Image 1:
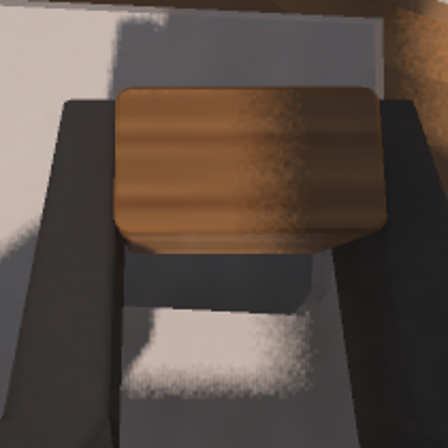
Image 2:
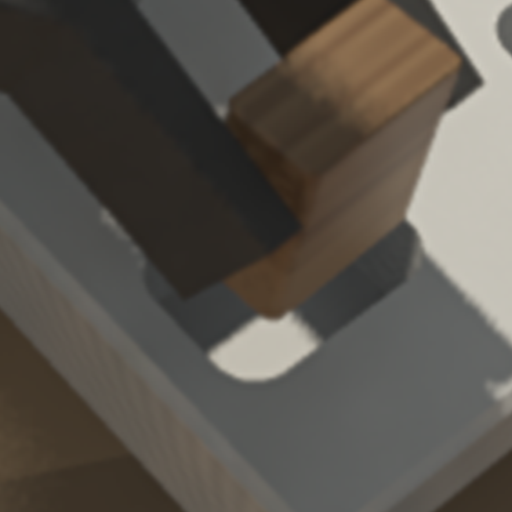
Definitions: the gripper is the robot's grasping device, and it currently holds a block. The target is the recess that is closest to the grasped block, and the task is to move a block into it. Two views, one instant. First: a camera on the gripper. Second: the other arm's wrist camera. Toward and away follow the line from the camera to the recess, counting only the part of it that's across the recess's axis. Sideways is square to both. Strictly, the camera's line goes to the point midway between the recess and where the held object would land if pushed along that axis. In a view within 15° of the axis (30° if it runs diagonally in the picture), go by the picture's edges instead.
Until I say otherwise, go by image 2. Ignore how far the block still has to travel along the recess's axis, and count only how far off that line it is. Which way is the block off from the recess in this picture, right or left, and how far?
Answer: Right, 0.7 mm

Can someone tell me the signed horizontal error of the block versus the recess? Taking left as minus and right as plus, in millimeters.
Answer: +0.7 mm

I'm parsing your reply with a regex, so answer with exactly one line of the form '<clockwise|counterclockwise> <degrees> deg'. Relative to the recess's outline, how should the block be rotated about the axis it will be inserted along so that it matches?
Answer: clockwise 3.1 deg

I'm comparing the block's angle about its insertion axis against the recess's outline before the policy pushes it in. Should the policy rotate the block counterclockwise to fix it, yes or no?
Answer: No.

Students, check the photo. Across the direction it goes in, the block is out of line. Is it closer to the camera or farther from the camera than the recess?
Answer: Closer

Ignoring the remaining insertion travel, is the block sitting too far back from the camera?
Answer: No.
